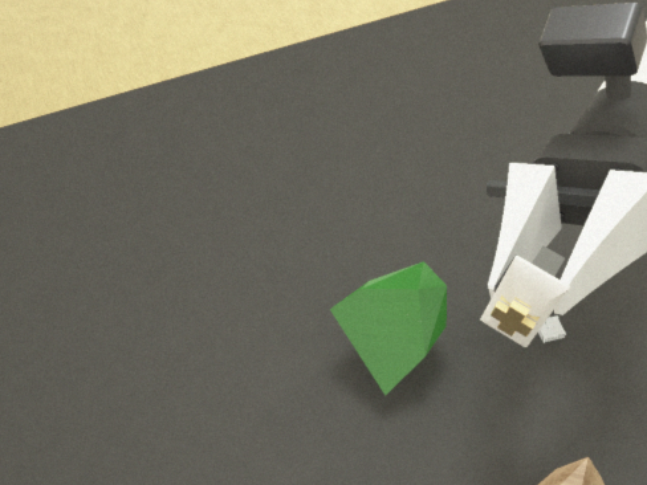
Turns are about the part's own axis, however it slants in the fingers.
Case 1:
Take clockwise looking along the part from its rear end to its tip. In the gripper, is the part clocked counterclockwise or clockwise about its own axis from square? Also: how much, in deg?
counterclockwise, 29 degrees
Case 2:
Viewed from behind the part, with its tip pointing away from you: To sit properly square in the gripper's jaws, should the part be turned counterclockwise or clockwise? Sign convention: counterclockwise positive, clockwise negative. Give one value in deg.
-29
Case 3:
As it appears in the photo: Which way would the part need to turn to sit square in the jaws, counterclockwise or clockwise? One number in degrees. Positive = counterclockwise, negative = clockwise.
29
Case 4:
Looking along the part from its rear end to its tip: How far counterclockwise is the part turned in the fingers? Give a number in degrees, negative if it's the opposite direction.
29
